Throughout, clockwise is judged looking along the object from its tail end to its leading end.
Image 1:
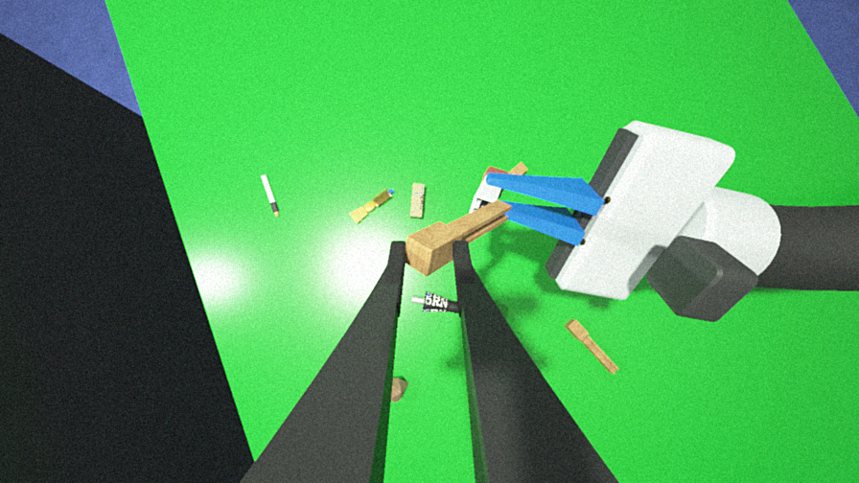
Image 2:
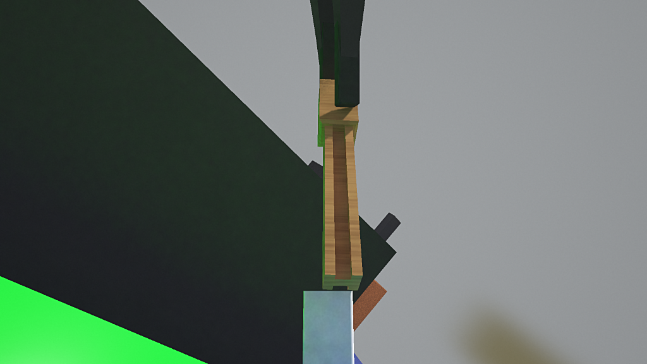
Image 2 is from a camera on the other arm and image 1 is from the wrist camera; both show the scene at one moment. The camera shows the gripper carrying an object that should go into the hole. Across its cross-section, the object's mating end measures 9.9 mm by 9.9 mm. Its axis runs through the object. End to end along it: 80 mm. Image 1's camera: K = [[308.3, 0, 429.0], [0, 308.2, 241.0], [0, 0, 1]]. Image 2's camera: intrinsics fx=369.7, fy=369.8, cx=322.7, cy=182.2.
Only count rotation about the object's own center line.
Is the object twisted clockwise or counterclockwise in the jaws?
clockwise
